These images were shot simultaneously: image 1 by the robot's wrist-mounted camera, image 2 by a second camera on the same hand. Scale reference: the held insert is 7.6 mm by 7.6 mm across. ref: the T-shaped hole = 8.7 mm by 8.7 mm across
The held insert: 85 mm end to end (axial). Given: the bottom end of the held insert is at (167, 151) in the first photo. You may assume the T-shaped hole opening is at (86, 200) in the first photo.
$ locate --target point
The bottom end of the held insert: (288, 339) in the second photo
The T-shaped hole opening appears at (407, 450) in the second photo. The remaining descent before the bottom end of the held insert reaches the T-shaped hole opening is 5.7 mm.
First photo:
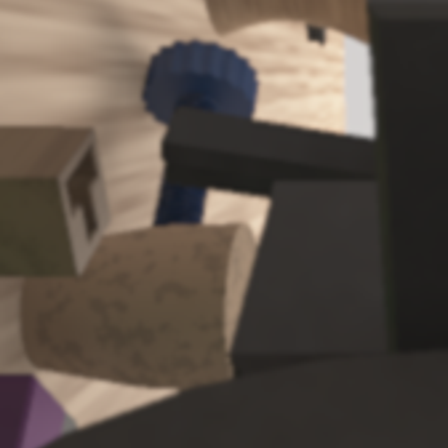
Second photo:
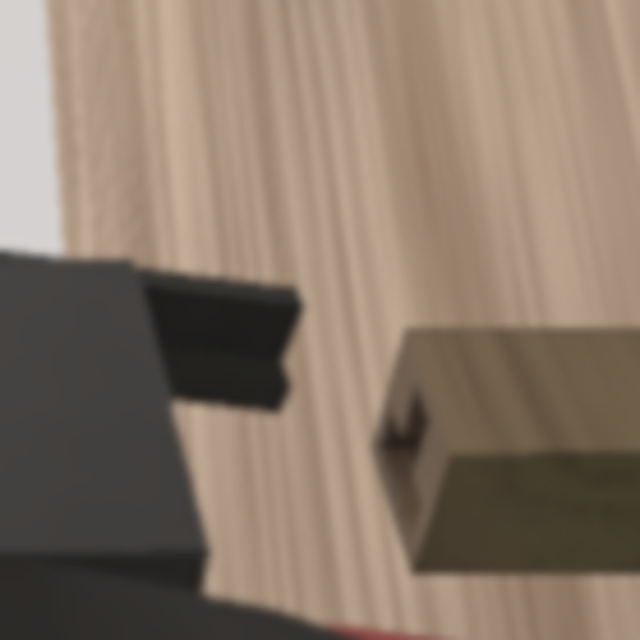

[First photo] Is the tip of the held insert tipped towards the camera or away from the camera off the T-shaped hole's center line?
towards
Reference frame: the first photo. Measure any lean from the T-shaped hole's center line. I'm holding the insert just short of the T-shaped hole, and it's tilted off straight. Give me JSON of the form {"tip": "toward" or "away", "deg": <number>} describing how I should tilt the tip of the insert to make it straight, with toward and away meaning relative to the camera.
{"tip": "away", "deg": 4}
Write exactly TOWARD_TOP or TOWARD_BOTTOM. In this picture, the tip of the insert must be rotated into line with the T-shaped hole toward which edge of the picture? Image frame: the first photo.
TOWARD_BOTTOM
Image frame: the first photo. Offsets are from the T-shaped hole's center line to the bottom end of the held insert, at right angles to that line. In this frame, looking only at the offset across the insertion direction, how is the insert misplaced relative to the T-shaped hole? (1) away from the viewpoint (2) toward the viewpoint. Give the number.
1
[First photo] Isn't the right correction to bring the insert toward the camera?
Yes
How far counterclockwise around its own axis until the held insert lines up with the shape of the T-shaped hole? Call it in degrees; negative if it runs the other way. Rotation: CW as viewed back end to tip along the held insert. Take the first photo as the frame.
-6
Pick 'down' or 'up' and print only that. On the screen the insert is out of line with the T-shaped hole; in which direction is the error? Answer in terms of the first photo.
up
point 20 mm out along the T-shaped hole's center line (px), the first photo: (278, 200)
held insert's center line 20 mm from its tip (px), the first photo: (343, 178)
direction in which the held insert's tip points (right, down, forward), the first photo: [-0.98, -0.15, -0.11]
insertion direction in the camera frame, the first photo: [-1.00, 0.00, -0.04]
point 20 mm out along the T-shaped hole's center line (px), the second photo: (107, 450)
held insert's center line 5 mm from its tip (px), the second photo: (221, 331)
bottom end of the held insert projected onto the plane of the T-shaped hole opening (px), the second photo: (368, 339)
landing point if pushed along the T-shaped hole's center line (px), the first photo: (116, 151)
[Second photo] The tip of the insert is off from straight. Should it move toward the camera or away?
toward
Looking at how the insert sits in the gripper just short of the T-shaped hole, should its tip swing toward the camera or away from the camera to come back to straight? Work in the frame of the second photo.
Its tip should swing 7° toward the camera.
